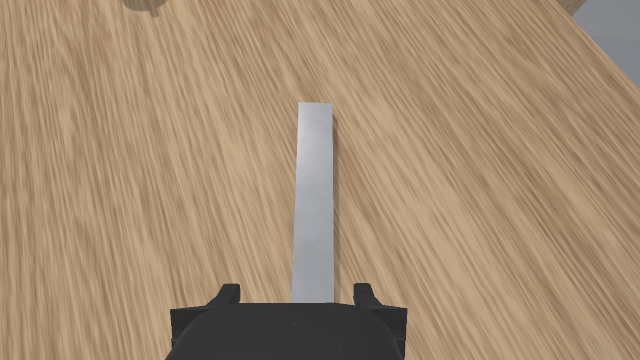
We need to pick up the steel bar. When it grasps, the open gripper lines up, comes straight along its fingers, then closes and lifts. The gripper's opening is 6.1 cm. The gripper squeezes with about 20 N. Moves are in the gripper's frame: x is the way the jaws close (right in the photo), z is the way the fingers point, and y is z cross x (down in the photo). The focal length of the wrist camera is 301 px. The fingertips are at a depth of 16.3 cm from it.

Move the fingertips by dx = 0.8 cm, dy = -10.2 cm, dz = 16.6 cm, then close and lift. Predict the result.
The fingers miss it, and close on air.

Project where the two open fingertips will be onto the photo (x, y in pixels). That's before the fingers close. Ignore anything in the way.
(284, 113) and (343, 113)

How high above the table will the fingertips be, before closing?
5.8 cm

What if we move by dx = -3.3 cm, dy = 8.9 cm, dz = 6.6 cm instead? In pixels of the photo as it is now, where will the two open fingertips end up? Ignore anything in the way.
(224, 350) and (300, 349)

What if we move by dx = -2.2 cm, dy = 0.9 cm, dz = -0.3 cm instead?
(199, 311) and (313, 310)
